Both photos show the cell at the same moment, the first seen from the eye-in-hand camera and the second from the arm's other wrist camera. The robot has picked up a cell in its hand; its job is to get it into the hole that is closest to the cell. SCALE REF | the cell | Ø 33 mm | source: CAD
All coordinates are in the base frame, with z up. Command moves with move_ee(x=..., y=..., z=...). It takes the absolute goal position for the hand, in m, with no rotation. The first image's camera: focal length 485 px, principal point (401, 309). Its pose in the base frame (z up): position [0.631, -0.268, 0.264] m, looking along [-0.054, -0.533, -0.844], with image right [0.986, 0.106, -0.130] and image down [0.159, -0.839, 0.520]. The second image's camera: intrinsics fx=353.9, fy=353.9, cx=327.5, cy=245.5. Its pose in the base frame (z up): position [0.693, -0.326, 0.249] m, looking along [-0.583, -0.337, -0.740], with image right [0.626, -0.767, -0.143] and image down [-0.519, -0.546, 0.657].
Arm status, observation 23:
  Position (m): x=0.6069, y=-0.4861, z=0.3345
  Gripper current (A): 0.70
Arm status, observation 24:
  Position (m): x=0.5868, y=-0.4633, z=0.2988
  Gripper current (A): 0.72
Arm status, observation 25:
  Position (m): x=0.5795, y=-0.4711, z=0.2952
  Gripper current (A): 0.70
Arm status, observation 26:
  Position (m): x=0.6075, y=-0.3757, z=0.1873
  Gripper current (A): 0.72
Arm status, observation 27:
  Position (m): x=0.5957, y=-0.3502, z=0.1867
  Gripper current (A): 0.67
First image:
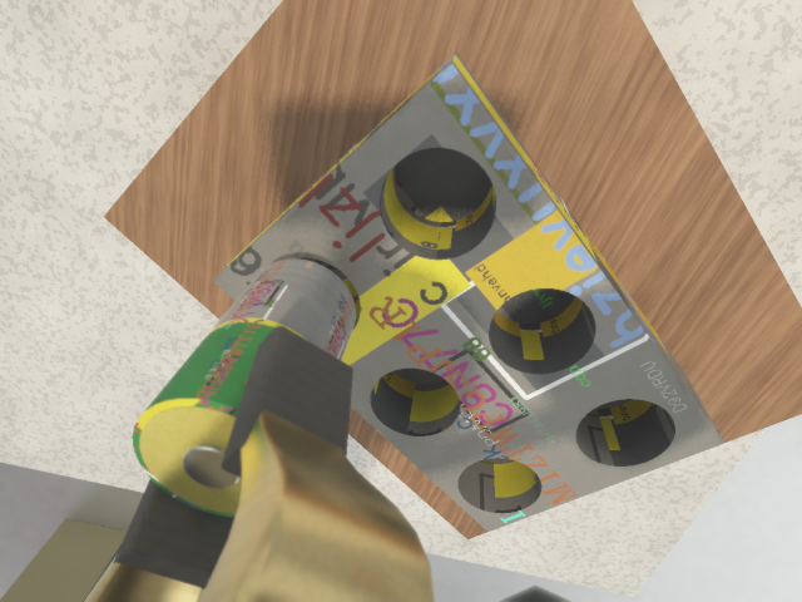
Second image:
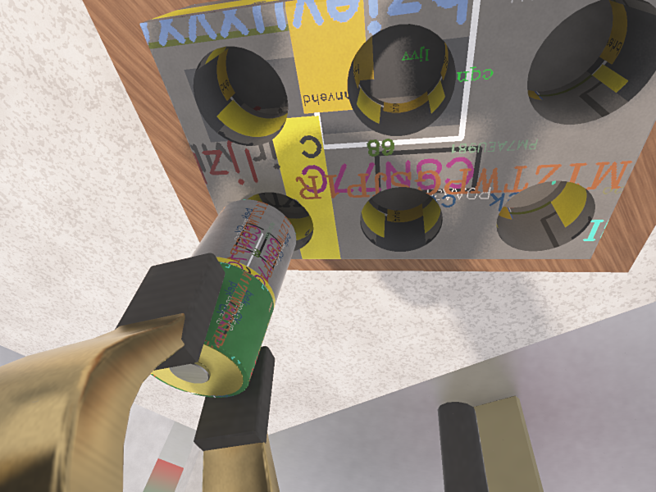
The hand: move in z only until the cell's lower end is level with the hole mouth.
move_ee(x=0.5957, y=-0.3502, z=0.1736)
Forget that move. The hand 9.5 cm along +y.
move_ee(x=0.5957, y=-0.2552, z=0.1867)
